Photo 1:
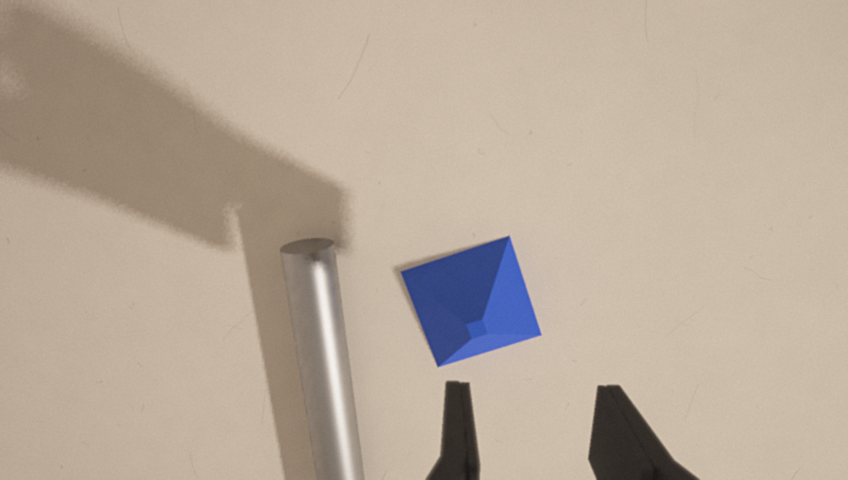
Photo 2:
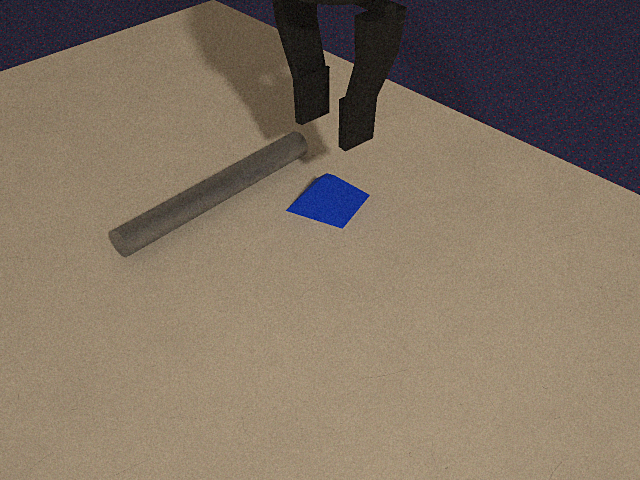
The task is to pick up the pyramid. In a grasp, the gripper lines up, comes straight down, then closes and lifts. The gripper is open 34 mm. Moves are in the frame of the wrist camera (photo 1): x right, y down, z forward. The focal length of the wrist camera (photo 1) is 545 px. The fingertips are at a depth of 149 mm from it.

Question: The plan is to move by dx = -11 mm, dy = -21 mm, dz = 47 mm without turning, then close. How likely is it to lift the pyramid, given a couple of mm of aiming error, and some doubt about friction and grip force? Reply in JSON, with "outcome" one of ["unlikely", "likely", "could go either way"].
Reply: {"outcome": "unlikely"}
